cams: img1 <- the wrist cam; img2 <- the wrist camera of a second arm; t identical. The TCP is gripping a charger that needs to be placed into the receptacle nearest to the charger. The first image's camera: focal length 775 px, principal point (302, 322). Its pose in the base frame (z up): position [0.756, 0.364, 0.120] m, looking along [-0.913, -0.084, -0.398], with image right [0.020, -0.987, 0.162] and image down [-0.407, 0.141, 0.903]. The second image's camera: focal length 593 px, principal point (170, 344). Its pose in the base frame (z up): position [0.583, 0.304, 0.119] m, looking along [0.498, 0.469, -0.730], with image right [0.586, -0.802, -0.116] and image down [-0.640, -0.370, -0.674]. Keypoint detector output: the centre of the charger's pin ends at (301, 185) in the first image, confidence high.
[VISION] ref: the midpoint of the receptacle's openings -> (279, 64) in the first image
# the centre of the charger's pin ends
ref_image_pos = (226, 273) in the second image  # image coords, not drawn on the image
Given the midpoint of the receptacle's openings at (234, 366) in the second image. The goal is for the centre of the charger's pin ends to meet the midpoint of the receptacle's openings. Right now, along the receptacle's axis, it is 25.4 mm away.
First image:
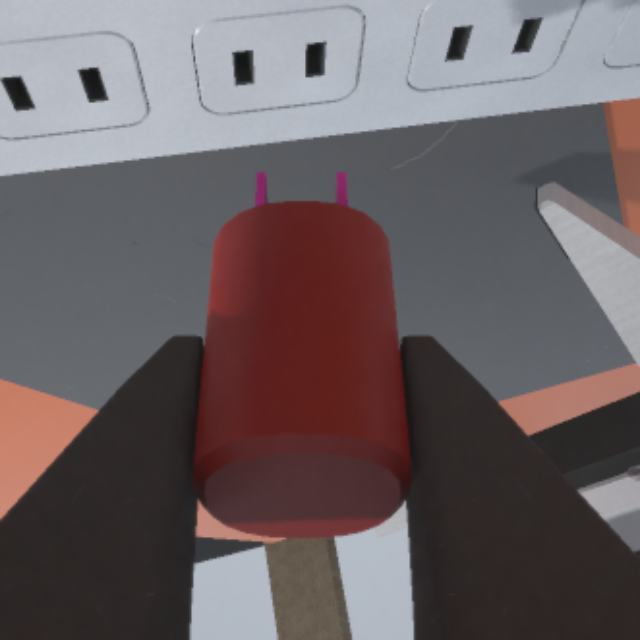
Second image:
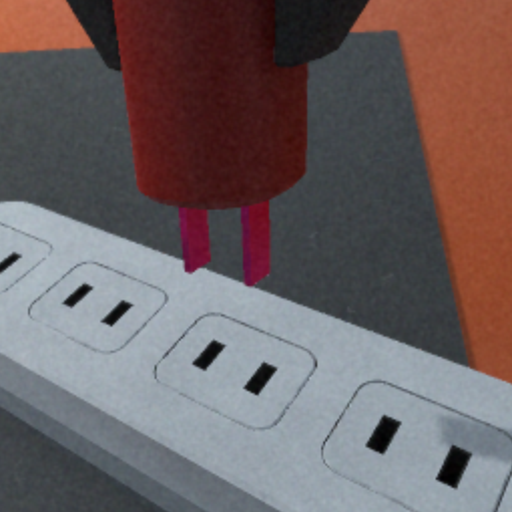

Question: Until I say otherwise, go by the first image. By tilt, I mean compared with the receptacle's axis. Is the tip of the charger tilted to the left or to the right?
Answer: The tip is tilted to the right.

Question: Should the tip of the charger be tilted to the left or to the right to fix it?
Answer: The tip should be tilted to the left.
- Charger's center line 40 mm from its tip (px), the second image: (211, 20)

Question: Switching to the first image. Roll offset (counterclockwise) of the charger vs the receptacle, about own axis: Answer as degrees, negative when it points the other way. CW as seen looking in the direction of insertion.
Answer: 0
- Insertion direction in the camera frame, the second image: [0.12, 0.67, 0.73]
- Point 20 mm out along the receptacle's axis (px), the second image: (230, 296)
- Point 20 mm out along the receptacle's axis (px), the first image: (298, 157)
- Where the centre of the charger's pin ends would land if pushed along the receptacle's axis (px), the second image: (232, 366)
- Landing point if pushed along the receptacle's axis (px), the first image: (277, 65)

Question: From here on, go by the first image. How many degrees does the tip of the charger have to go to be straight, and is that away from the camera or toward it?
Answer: 15°, toward the camera
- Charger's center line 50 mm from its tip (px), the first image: (302, 463)
